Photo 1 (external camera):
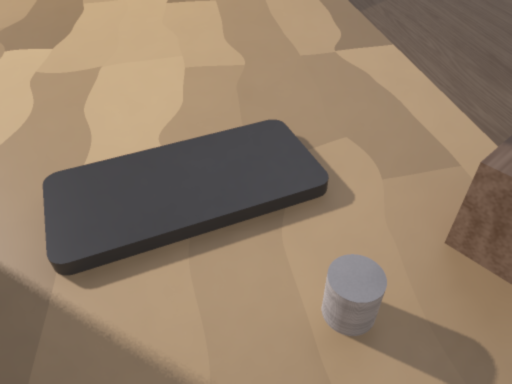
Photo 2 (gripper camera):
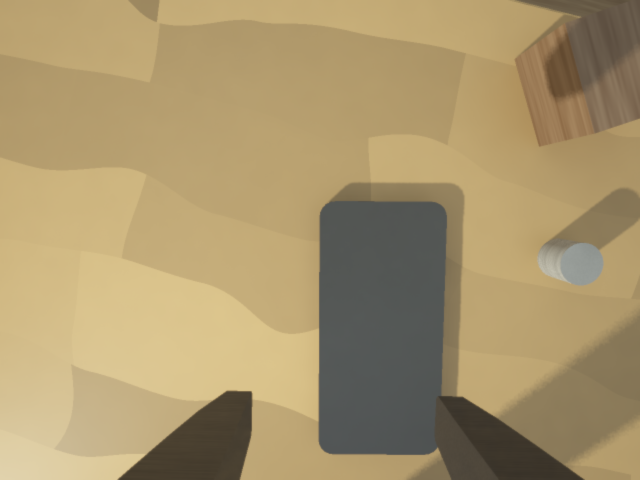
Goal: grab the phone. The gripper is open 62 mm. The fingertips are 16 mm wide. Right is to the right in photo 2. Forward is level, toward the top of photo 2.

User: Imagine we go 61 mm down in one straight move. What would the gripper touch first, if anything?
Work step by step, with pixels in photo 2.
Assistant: Path of the gripper's tip: (343, 414) to (336, 352)
Height above the table: 131 mm to 70 mm
Nothing is in the way.
Answer: Nothing
